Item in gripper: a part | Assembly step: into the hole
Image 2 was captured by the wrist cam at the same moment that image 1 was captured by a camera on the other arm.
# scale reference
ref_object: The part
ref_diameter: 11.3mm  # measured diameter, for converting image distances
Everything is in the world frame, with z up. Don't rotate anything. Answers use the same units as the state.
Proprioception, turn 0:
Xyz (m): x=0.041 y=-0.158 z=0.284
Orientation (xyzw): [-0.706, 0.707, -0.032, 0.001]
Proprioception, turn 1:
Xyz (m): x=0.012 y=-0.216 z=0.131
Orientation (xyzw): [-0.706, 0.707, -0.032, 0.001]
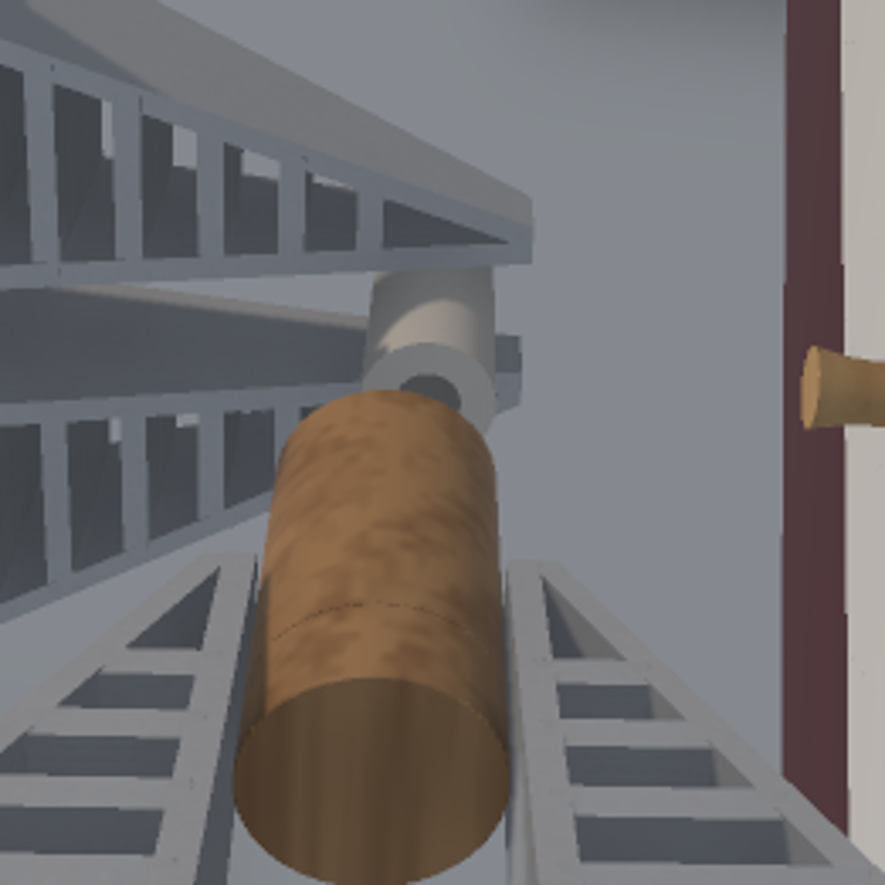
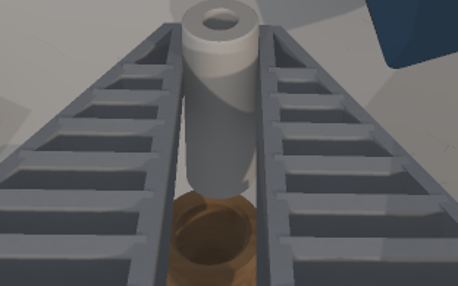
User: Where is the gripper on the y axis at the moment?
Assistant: -0.216 m
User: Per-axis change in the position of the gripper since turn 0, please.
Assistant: x=-0.029 y=-0.058 z=-0.153
